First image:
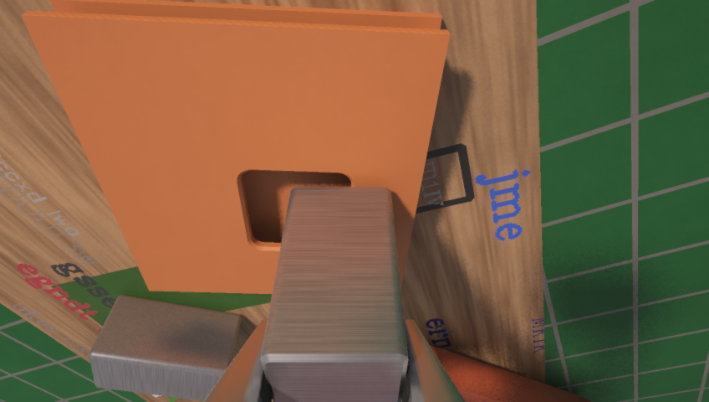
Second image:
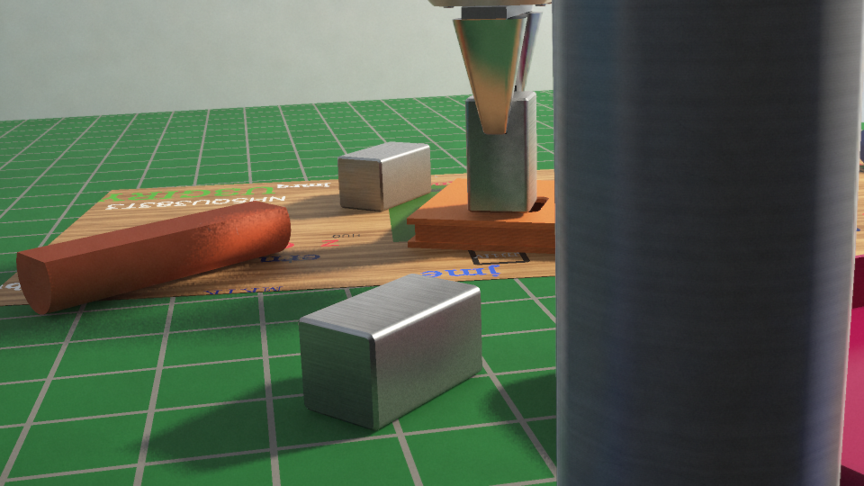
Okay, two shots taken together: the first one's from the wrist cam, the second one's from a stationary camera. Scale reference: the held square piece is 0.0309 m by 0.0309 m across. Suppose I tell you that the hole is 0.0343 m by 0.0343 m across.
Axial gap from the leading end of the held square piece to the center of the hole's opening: 1.8 mm
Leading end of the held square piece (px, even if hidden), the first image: (341, 221)
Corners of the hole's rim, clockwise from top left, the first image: (238, 171), (351, 175), (348, 251), (251, 248)
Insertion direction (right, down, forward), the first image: [0.00, -0.66, 0.75]
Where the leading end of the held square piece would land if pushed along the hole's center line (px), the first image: (341, 217)
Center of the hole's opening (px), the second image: (509, 203)
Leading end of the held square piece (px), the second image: (503, 206)
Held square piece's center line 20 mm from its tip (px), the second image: (502, 167)
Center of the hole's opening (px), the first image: (297, 214)

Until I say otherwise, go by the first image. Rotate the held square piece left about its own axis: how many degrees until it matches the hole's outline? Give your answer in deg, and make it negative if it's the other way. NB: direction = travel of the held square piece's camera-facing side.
-3

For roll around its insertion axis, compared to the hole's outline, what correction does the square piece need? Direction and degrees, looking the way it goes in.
Clockwise 3°

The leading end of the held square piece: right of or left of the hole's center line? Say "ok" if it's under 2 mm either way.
Right

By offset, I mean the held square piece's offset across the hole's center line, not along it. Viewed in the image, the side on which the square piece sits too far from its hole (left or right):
Right

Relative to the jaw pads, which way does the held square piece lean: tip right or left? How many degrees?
0°
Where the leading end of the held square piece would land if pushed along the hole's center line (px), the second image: (503, 209)
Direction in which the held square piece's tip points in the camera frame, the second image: [0.03, 0.97, 0.26]
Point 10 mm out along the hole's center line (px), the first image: (294, 237)
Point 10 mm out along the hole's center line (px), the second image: (509, 184)
